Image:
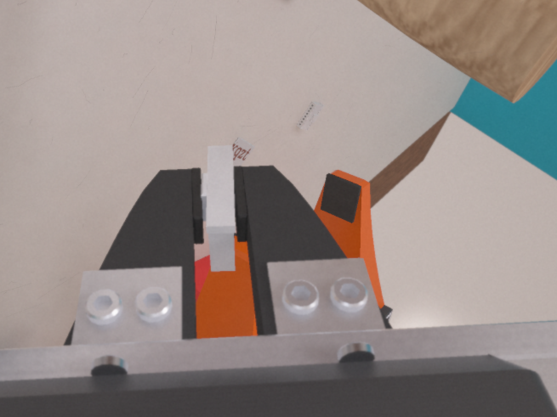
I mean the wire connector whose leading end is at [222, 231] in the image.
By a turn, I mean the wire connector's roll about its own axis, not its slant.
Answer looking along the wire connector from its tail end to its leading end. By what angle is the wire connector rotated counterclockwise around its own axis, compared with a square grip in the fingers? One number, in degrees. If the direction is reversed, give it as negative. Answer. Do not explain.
-3
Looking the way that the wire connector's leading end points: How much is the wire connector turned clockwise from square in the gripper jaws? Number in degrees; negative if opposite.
+3
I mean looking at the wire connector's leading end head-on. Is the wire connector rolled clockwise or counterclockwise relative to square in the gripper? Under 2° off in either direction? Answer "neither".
Counterclockwise
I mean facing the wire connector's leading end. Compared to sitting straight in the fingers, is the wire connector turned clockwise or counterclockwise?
Counterclockwise
